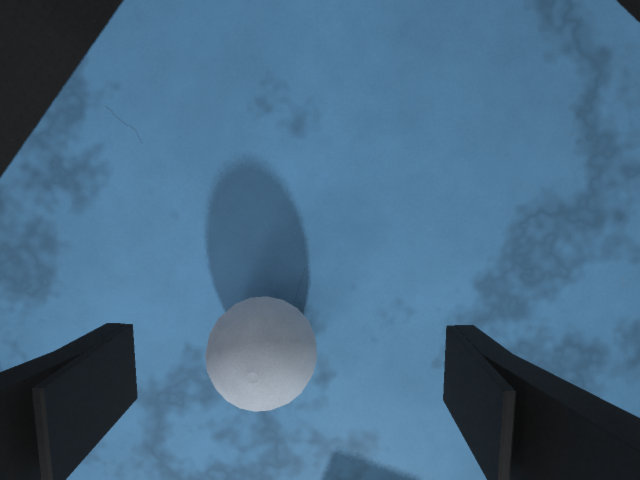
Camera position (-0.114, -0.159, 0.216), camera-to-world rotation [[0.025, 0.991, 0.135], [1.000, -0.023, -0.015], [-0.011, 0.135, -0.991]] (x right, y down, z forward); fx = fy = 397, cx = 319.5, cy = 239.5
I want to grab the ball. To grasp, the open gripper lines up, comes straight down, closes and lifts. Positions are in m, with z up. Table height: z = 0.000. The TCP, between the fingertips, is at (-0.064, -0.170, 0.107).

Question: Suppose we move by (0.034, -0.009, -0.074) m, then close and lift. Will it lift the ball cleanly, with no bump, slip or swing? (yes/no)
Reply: yes

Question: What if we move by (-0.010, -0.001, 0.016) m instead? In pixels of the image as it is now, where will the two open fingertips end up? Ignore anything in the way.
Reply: (98, 350) and (460, 352)

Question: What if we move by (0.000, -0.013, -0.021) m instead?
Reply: (127, 335) and (388, 336)
